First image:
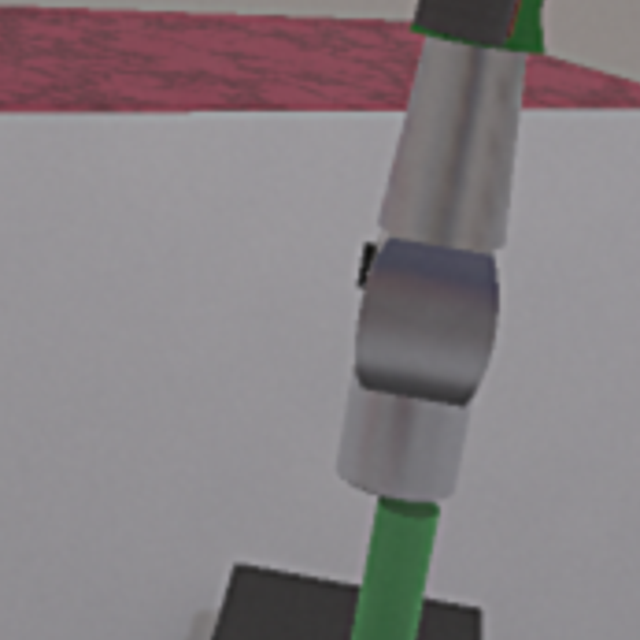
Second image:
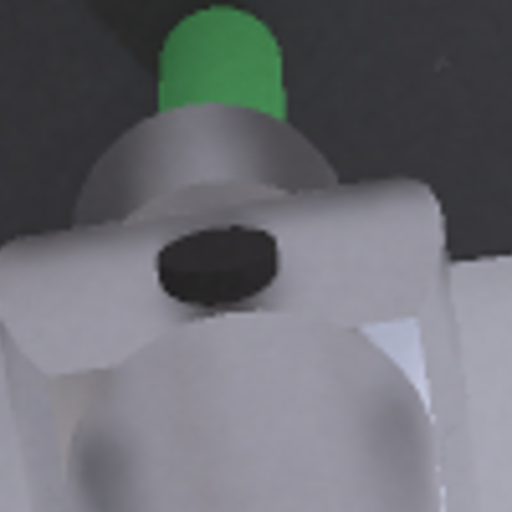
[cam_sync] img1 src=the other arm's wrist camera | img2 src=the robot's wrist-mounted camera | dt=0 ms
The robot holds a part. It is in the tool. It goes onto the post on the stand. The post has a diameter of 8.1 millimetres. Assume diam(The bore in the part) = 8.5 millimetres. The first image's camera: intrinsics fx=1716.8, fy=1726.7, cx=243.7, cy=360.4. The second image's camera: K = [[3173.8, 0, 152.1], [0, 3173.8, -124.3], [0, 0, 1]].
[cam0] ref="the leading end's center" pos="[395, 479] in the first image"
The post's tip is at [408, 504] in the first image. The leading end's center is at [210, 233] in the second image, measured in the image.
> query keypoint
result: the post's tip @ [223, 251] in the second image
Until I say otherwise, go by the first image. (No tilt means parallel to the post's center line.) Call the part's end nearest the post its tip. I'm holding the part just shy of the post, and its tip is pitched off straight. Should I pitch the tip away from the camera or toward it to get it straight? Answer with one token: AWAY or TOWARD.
AWAY
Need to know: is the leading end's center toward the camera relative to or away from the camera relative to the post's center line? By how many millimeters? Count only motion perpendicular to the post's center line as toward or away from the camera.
toward, 0.5 mm
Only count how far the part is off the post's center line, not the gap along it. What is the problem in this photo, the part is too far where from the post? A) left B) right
A
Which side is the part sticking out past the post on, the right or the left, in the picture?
left
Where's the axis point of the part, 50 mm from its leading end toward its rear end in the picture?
[469, 80]
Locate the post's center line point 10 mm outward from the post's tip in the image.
[422, 430]
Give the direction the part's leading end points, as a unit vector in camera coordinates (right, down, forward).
[-0.15, 0.95, 0.27]
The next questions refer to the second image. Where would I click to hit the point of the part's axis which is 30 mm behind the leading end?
[249, 457]
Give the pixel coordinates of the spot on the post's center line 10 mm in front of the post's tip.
[224, 318]
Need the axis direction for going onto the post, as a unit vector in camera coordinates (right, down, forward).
[0.02, -0.24, 0.97]
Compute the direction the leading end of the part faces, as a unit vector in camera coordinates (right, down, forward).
[-0.04, -0.23, 0.97]
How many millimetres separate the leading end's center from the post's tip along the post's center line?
3.1 mm
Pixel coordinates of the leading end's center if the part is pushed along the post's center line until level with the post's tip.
[210, 214]
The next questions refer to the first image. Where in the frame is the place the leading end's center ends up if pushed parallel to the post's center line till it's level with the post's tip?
[390, 502]
